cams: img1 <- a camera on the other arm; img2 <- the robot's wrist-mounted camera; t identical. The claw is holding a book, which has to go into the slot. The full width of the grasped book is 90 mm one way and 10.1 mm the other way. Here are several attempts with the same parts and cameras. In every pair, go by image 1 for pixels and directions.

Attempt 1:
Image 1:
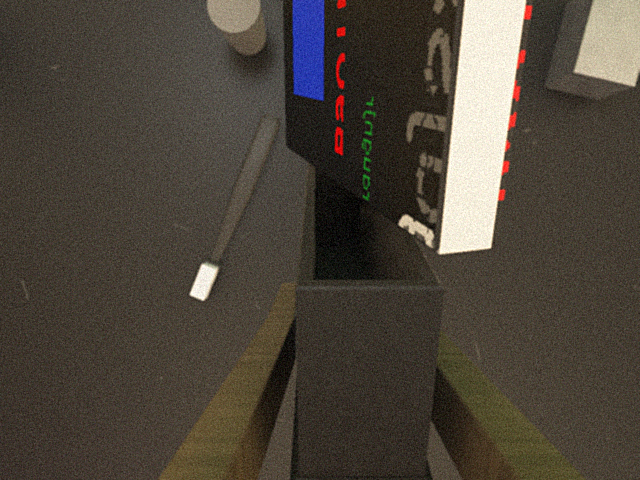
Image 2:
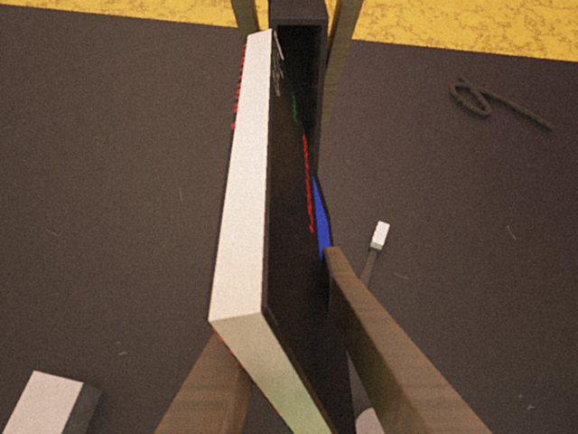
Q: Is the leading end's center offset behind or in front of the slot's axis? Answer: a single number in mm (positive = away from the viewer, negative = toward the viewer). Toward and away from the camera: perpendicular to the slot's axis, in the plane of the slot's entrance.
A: -3.4

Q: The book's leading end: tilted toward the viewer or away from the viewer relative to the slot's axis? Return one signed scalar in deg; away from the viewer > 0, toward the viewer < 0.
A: 0.0
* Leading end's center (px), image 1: [352, 179]
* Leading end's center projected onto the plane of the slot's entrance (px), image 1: [351, 196]
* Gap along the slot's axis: 4.0 mm

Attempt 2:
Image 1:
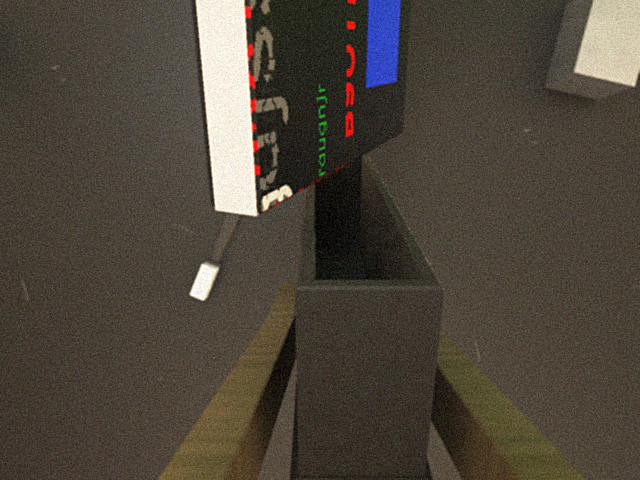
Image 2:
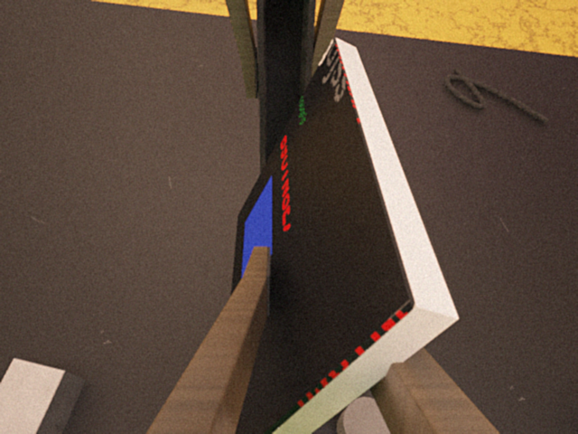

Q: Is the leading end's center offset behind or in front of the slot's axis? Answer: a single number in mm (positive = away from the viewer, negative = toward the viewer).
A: 8.7

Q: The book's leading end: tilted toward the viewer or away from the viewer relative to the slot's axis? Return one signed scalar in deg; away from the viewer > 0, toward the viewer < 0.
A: 1.4
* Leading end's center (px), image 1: [336, 159]
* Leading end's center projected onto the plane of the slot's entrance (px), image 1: [336, 183]
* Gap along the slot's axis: 6.2 mm
